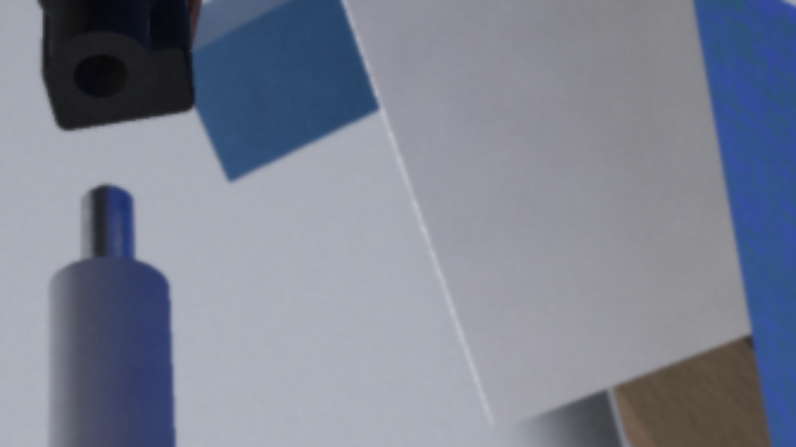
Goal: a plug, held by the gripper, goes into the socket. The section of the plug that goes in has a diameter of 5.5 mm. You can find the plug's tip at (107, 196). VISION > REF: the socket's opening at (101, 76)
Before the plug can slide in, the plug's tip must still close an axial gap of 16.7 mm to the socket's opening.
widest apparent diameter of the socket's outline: 56 px
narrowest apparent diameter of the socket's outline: 43 px
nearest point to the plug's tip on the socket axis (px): (107, 203)
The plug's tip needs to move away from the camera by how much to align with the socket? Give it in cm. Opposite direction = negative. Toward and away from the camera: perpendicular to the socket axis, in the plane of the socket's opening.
0.1
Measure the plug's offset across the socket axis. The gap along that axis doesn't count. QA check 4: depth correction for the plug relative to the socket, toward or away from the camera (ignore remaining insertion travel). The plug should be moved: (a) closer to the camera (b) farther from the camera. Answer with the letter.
b
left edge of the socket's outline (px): (73, 76)
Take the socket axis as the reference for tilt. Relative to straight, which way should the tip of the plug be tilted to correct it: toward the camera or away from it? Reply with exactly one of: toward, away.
away
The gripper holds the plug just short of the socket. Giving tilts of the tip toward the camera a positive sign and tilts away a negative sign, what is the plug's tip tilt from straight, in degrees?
+2°
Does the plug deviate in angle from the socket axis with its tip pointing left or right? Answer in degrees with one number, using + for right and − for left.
1
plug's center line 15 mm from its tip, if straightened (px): (113, 323)
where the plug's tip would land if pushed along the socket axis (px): (101, 67)
